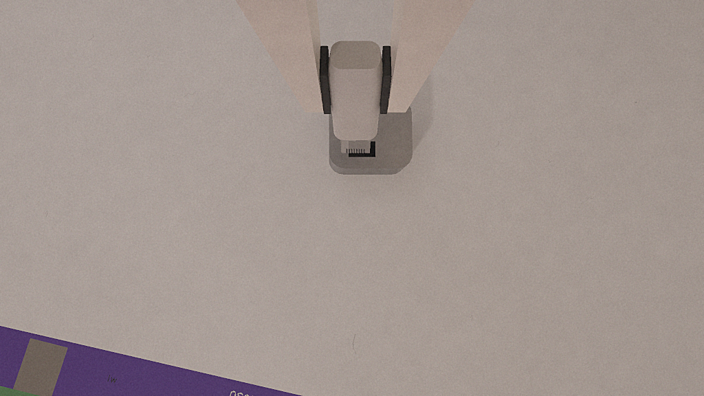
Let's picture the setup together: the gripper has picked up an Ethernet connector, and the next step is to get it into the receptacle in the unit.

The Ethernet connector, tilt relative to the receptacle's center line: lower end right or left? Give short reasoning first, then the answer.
Lower end at (355, 146)
50 mm back along its center line: (355, 69)
If it were straight, that would be at (367, 110)
The difference has a component of 11.0 px left
At about 3.33 px/mm, that's 11.0 / 3.33 = 3.3 mm
Its tail end leans asin(3.3 / 50) = 4° that way, so its lower end points right
So: Right

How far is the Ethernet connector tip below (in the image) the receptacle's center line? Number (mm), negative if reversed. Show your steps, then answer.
Lower end at (355, 146), receptacle at (362, 149)
Gap along the axis ≈ 20.9 mm
Pushed straight in, it lands at (352, 155)
Its miss has a component of 6.8 px down in the image
Scale that way ≈ 2.15 px/mm
Offset = 6.8 / 2.15 = 3.2 mm
So: 3.2

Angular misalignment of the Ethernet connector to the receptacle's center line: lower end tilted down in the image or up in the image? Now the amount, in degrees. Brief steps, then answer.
Lower end at (355, 146)
50 mm back along its center line: (355, 69)
If it were straight, that would be at (367, 110)
The difference has a component of 42.8 px up in the image
At about 3.25 px/mm, that's 42.8 / 3.25 = 13.2 mm
Its tail end leans asin(13.2 / 50) = 15° that way, so its lower end points down in the image
So: 15° down
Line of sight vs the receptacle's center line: 13°
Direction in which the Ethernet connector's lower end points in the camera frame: [0.00, 0.35, 0.94]
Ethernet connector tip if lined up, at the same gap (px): (366, 138)
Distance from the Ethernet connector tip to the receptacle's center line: 5.5 mm
